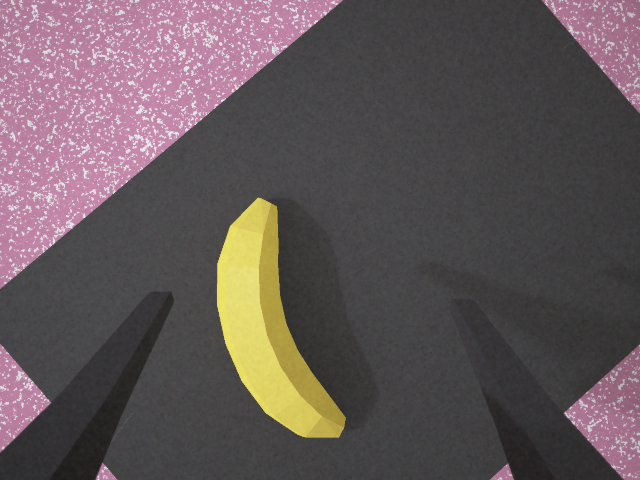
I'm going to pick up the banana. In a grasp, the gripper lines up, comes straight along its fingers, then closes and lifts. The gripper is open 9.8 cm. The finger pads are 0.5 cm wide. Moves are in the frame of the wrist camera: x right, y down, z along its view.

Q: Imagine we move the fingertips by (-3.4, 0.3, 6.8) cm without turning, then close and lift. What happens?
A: It's held firmly, and lifts cleanly.
